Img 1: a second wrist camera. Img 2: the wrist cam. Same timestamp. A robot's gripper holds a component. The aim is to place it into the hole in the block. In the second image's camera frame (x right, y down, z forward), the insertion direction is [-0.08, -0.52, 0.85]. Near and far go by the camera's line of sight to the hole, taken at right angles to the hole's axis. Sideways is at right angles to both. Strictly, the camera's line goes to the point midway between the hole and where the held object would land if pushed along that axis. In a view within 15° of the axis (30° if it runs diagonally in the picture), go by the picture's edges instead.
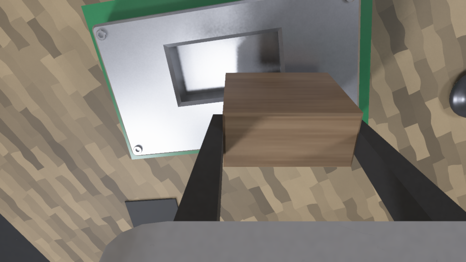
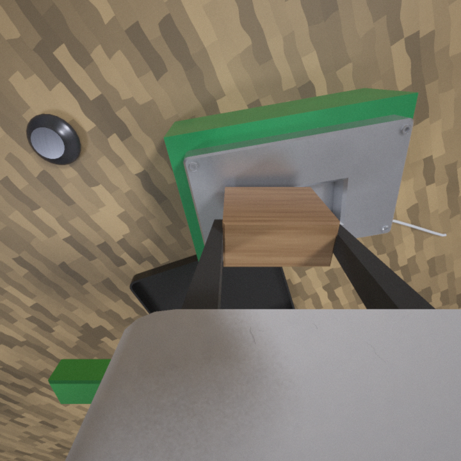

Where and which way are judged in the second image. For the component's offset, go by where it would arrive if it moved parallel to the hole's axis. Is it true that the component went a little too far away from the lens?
No
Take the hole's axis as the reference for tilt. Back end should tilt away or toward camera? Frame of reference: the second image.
away
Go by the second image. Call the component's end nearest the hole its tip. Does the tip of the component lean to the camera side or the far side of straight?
It leans to the far side, by 5°.
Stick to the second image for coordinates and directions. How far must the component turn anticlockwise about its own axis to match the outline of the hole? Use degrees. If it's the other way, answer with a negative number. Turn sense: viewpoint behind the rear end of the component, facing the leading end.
9
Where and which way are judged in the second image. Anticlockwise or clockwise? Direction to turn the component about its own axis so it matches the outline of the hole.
Anticlockwise
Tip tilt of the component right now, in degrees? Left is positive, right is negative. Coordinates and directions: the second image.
-2°
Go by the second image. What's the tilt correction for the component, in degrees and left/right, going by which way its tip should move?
2° left
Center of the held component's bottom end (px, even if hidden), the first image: (274, 94)
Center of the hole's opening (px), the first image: (226, 69)
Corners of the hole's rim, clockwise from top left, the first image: (167, 48), (278, 31), (283, 91), (180, 103)
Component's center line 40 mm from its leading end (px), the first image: (286, 131)
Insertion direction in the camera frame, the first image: [0.08, -0.42, 0.90]
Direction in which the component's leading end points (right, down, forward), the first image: [0.00, -0.48, 0.88]
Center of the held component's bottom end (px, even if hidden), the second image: (266, 204)
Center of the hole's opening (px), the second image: (300, 210)
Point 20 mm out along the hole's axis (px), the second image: (310, 224)
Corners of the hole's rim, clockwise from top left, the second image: (255, 196), (345, 180), (341, 222), (260, 236)
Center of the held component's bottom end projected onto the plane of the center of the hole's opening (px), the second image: (263, 198)
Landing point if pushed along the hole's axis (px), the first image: (274, 88)
